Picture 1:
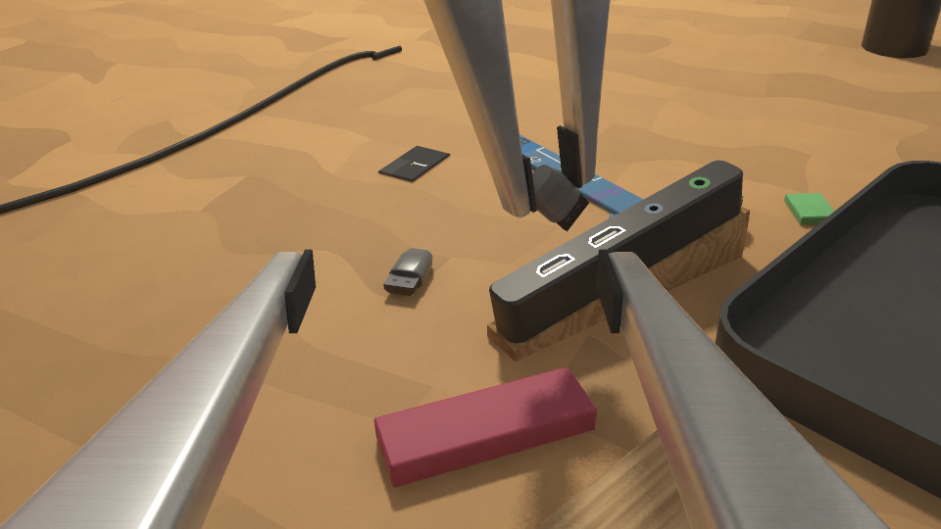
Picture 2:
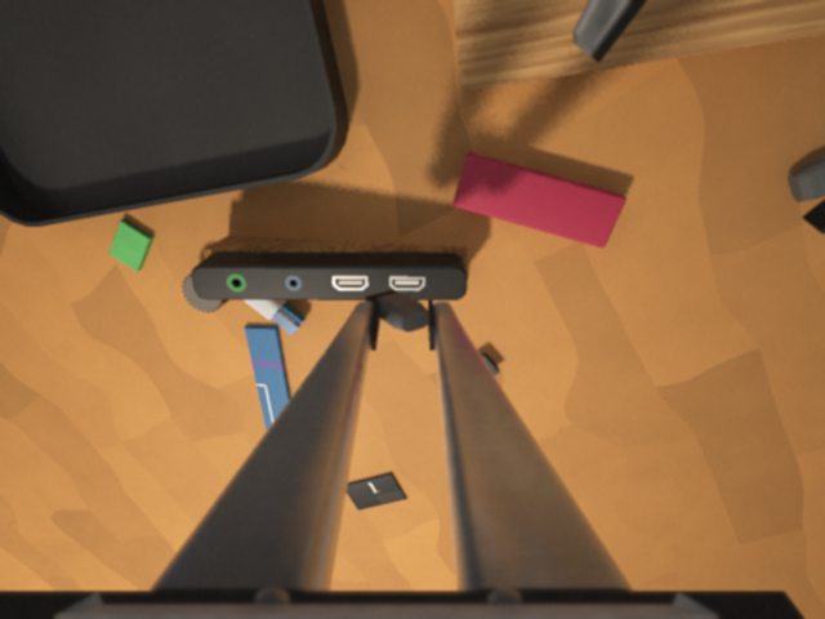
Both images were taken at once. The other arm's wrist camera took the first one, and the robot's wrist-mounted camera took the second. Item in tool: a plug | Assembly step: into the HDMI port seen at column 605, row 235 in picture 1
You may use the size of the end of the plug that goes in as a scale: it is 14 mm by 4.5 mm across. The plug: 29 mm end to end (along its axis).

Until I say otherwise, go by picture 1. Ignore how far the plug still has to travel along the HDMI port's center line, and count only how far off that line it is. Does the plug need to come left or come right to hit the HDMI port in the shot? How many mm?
Right, 11 mm
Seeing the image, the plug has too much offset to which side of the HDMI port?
The left
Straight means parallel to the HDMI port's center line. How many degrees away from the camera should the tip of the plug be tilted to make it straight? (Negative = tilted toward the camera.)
-23°
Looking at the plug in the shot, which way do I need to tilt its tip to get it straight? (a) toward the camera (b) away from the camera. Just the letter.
a
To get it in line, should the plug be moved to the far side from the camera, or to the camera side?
To the far side from the camera, 10 mm.
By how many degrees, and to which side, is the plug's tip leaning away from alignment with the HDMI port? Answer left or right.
25 degrees, right
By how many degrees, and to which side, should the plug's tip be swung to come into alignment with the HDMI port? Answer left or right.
25 degrees, left
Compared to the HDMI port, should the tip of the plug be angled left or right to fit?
Left.
